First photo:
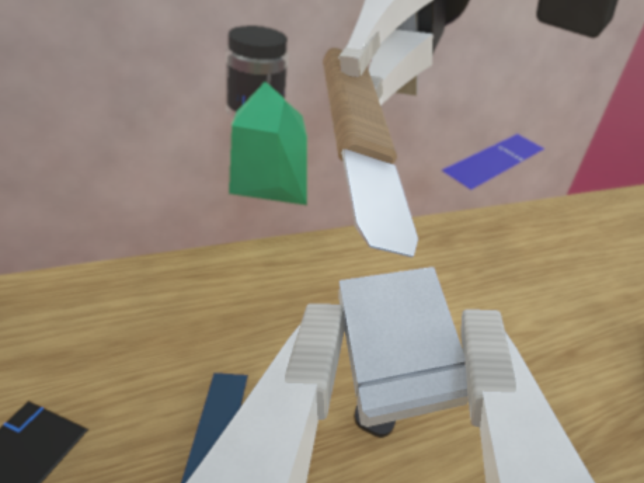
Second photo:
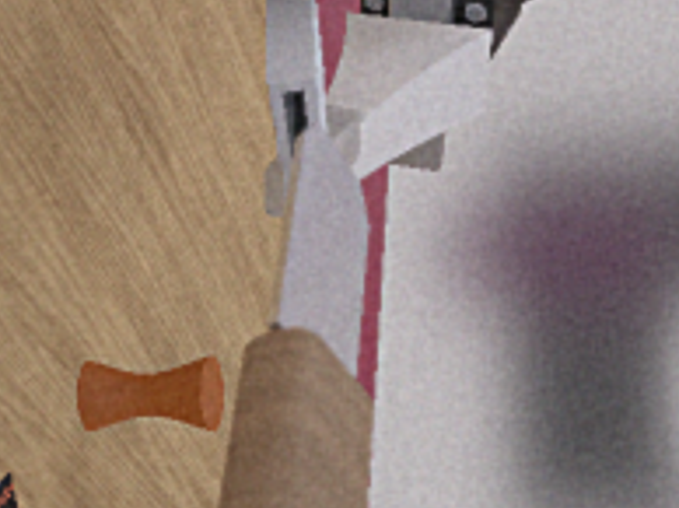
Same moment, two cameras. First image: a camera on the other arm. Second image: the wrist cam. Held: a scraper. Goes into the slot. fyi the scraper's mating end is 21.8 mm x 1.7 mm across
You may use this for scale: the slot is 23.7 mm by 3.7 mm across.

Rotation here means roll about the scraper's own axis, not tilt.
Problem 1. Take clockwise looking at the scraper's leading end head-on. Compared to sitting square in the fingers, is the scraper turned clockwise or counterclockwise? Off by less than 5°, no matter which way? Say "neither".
Clockwise
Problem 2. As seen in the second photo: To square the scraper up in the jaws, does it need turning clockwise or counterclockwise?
Clockwise
